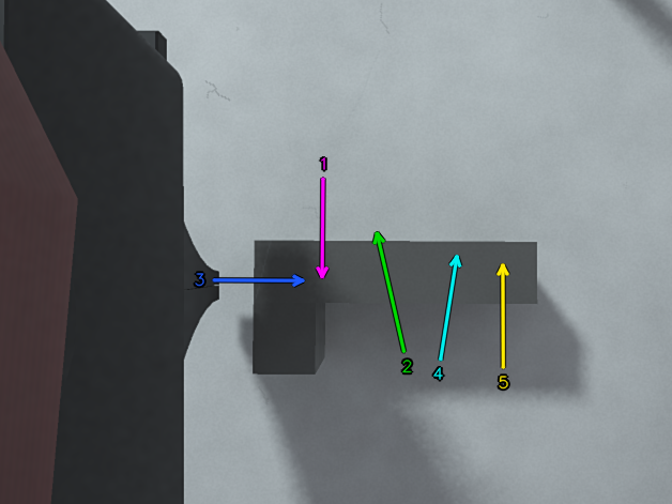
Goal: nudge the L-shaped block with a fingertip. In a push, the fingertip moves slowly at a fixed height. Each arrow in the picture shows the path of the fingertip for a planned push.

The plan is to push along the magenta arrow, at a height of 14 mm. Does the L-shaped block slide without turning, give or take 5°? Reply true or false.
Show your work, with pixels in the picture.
The push goes from [323, 178] to [322, 276].
In the picture, it goes mostly down.
The center of mass is at [373, 283].
The push's line passes left of the center of mass.
Pushing down, left of the center of mass, turns it counterclockwise.
Answer: false
